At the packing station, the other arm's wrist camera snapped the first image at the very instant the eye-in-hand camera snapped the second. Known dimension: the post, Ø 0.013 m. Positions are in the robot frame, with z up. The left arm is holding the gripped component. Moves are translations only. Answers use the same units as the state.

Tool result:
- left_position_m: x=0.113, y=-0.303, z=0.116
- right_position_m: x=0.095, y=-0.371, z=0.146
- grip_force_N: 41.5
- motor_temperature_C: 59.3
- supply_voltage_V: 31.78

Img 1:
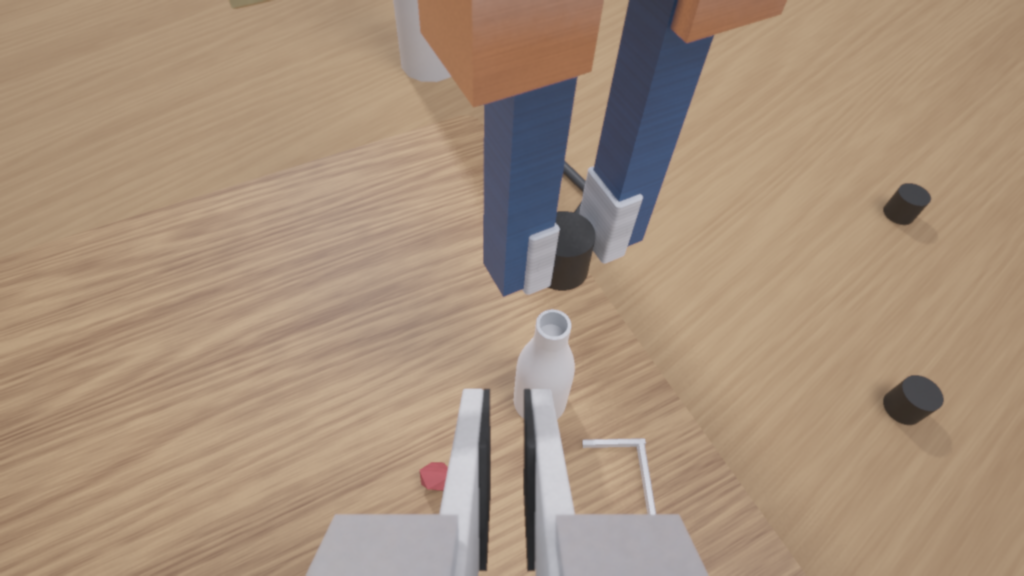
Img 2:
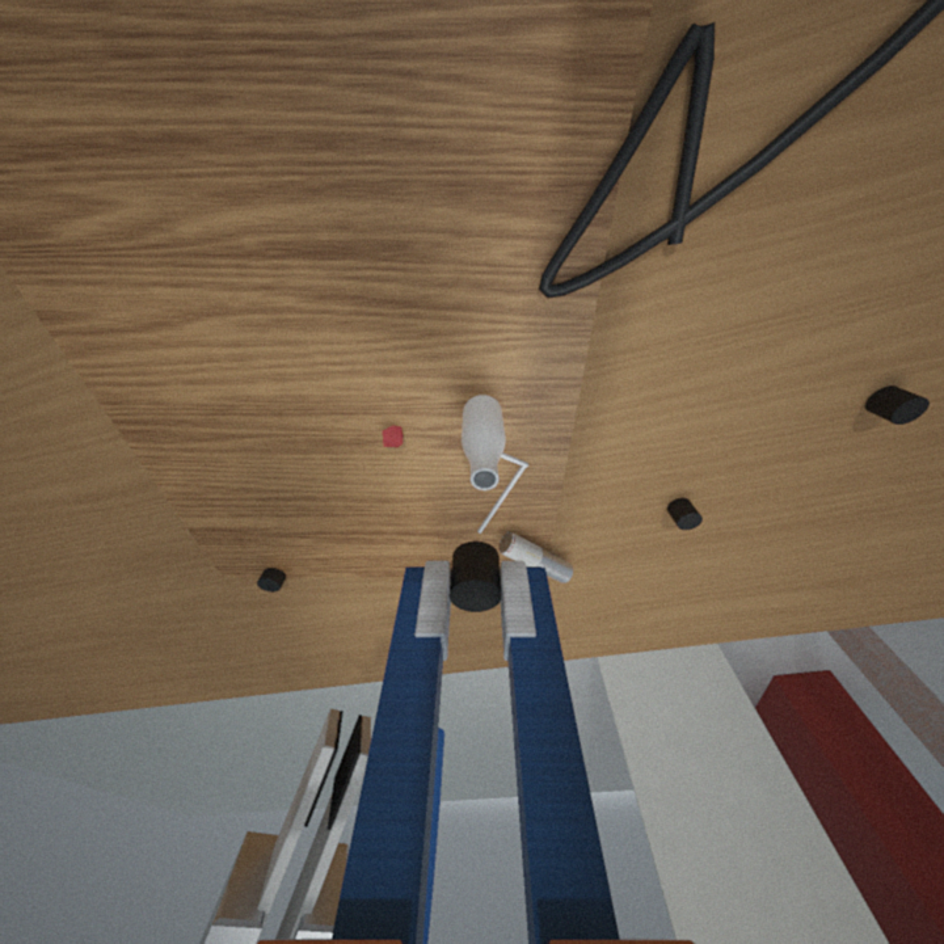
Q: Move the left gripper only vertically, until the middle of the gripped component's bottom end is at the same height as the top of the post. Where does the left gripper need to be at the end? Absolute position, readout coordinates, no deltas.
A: x=0.113, y=-0.303, z=0.074
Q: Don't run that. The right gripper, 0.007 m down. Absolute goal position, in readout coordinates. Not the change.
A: x=0.095, y=-0.371, z=0.139
